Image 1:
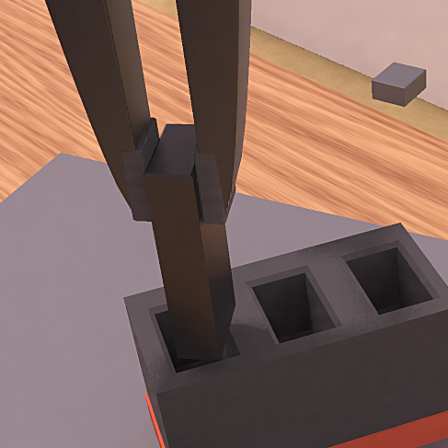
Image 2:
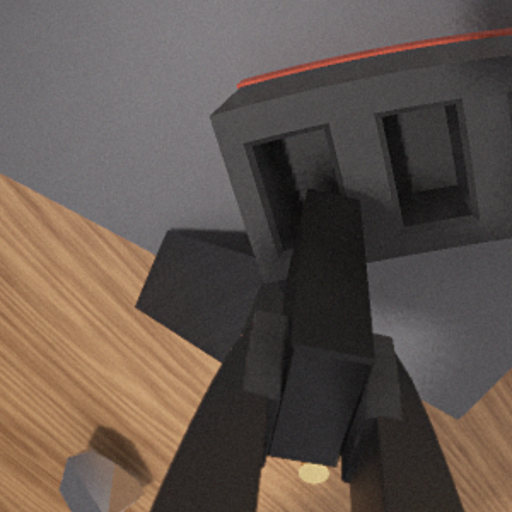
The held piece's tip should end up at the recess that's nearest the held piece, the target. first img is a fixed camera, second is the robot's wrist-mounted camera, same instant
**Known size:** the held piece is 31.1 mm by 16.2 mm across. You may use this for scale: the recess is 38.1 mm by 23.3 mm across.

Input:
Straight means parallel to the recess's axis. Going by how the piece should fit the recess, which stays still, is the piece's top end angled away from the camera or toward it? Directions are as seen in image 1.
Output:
The top end is angled 2 degrees toward the camera.
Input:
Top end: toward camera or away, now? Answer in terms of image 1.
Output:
toward
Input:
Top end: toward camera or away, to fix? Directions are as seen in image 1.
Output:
away
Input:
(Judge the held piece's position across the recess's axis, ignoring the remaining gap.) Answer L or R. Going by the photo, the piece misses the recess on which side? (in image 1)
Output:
R
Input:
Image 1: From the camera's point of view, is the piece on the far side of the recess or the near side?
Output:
The near side
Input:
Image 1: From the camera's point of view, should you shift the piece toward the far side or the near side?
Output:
The far side
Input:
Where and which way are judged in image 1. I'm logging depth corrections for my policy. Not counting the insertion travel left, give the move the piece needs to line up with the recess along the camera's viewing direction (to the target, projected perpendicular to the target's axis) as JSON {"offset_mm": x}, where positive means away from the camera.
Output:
{"offset_mm": 12}
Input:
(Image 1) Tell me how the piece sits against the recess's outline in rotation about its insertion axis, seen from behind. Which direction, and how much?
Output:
Clockwise, 27 degrees
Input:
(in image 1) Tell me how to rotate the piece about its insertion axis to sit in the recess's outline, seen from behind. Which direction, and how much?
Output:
Counterclockwise, 27 degrees
